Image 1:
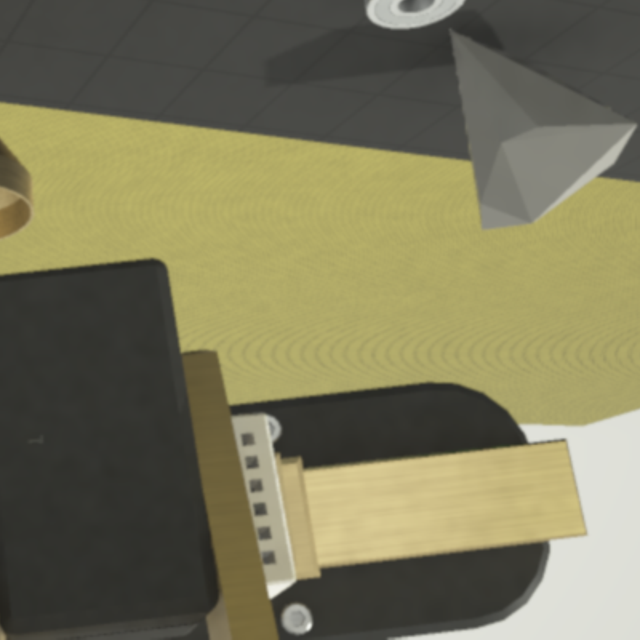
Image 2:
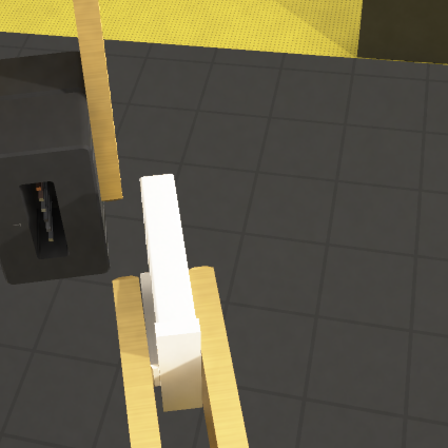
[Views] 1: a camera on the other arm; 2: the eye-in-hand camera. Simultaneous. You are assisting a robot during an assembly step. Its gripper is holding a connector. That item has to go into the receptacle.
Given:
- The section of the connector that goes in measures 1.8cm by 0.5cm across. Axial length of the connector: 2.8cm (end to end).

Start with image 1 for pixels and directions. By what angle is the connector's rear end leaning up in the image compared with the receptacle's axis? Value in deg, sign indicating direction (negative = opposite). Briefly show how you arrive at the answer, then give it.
Leading end at (258, 497)
10 mm back along its center line: (244, 514)
If it were straight, that would be at (245, 514)
The difference has a component of 0.1 px down in the image
At about 8.94 px/mm, that's 0.1 / 8.94 = 0.0 mm
Its rear end leans asin(0.0 / 10) = 0° that way
=> 0
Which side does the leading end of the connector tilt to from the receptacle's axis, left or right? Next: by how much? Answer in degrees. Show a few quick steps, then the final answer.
Leading end at (258, 497)
10 mm back along its center line: (244, 514)
If it were straight, that would be at (245, 514)
The difference has a component of 1.4 px left
At about 8.88 px/mm, that's 1.4 / 8.88 = 0.2 mm
Its rear end leans asin(0.2 / 10) = 1° that way, so its leading end points right
=> Right, 1°
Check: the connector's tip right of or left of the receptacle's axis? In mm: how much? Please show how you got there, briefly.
Leading end at (258, 497), receptacle at (84, 488)
Gap along the axis ≈ 3.3 mm
Pushed straight in, it lands at (262, 491)
Its miss has a component of 177.9 px right
Scale that way ≈ 9.74 px/mm
Offset = 177.9 / 9.74 = 18.3 mm
=> Right, 18.3 mm
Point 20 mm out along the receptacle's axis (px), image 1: (82, 521)
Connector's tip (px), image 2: (159, 214)
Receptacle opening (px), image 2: (45, 222)
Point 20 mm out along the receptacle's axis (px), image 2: (48, 327)
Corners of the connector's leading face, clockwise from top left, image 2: (139, 175), (173, 172), (177, 248), (146, 251)
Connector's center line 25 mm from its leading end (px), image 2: (177, 352)
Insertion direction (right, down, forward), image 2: [-0.11, -0.74, 0.66]
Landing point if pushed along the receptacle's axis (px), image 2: (156, 198)
